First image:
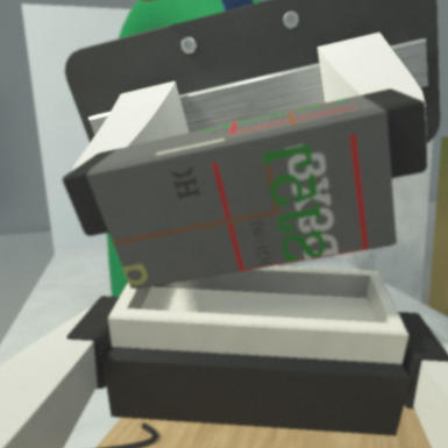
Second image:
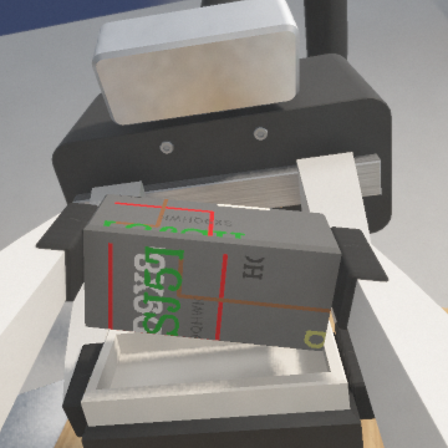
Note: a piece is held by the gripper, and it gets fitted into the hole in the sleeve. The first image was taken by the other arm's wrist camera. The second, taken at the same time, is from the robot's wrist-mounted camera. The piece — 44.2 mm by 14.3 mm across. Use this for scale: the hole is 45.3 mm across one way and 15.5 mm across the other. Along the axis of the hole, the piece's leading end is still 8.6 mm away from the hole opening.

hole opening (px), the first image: [257, 290]
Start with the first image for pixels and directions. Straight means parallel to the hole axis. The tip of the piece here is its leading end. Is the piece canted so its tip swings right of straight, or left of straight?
Right
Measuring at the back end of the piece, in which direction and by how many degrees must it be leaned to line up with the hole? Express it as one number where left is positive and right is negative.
-14°
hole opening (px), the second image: [211, 350]
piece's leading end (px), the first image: [259, 250]
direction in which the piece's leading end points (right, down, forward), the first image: [0.22, 0.89, 0.40]
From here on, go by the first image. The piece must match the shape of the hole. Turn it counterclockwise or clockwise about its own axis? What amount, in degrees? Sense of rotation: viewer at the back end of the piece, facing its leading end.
clockwise, 1 degree
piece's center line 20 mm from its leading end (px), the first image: [234, 141]
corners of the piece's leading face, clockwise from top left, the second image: [107, 285], [306, 305], [317, 351], [89, 327]
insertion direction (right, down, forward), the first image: [-0.02, 0.90, 0.43]
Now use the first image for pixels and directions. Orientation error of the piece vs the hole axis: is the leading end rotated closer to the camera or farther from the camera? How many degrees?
0 degrees
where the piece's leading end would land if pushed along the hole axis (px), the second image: [211, 350]
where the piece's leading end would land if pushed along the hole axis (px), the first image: [257, 291]
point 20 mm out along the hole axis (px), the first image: [262, 190]
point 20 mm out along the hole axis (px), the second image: [194, 267]
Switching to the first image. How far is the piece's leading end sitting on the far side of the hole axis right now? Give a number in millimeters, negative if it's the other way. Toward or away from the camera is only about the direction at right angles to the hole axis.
0
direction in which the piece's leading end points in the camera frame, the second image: [-0.07, 0.95, 0.32]
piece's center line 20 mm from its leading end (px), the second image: [212, 227]
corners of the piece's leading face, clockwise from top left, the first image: [154, 254], [372, 214], [391, 245], [137, 289]
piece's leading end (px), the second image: [204, 315]
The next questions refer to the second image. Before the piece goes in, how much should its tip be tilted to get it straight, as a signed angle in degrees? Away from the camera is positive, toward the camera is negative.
-3°
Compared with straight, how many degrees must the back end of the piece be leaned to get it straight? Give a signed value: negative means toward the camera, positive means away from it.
+3°
